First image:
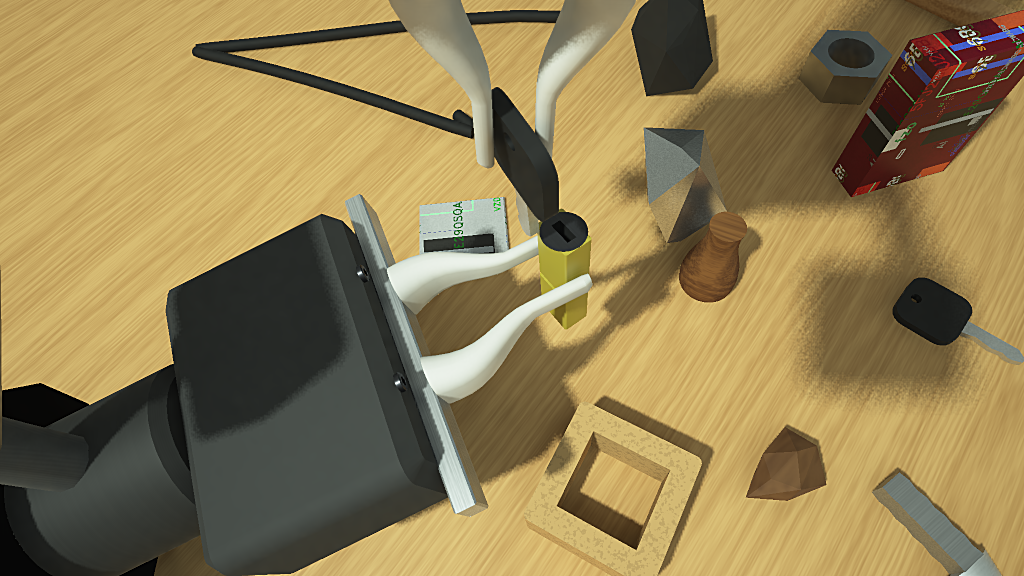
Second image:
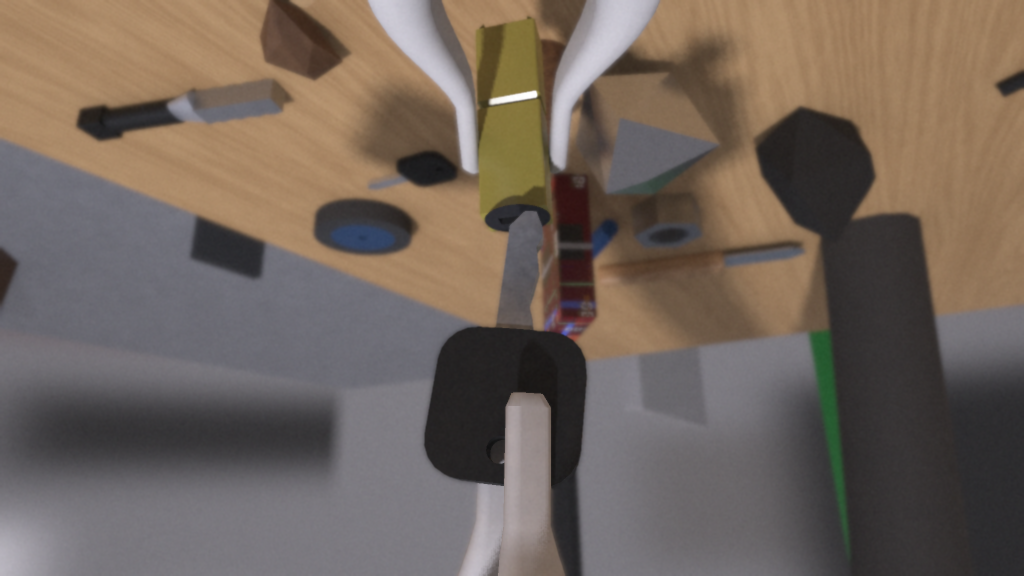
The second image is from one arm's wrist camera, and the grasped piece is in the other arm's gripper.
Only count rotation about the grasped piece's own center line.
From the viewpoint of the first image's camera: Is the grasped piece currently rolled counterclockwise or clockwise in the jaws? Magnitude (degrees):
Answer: Counterclockwise, 31°
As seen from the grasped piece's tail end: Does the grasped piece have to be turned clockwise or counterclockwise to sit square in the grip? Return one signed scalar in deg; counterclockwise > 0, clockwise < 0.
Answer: -31
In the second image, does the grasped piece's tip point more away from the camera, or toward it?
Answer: Away
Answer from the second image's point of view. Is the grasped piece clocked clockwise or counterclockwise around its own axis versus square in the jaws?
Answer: Counterclockwise
